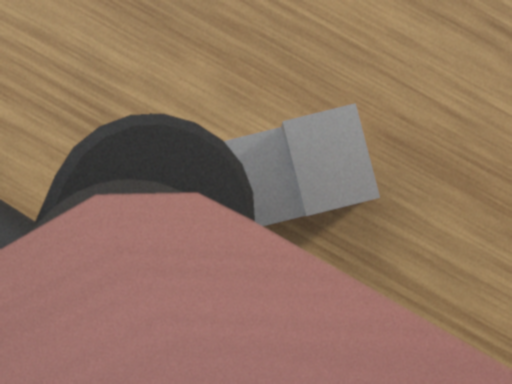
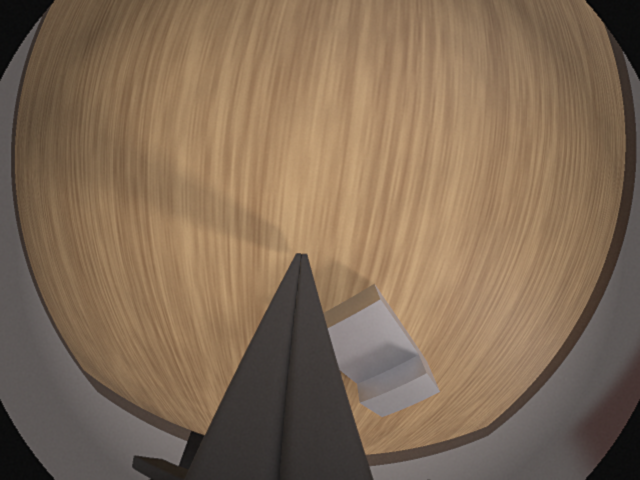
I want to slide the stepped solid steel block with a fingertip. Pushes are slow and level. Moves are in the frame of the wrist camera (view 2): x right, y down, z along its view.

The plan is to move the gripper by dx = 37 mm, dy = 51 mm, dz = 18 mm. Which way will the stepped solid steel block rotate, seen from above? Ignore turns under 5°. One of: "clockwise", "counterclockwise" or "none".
none

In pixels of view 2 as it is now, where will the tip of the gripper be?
(360, 331)

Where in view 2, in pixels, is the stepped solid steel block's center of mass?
(384, 365)

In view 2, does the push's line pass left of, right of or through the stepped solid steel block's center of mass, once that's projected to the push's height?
Through it
